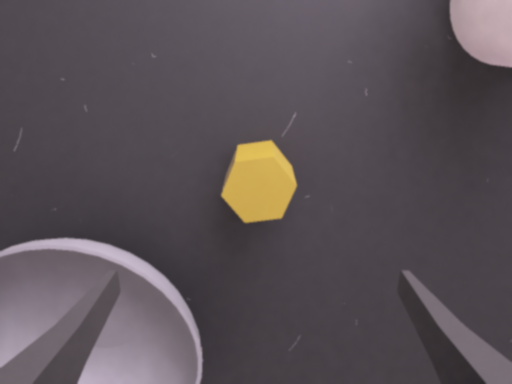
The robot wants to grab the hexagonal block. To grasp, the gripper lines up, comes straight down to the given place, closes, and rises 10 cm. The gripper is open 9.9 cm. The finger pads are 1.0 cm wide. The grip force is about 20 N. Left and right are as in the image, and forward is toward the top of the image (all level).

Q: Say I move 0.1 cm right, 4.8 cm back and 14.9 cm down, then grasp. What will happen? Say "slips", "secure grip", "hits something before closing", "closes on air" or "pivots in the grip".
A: closes on air

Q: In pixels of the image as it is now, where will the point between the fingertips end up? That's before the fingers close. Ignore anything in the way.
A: (259, 221)

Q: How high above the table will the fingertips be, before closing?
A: 1.3 cm

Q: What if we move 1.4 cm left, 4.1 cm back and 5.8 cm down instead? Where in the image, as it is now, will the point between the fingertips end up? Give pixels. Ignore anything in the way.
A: (231, 283)

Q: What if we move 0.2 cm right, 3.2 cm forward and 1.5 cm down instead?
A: (265, 182)

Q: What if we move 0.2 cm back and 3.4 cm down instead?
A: (258, 240)

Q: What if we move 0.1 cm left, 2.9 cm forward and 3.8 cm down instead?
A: (256, 168)
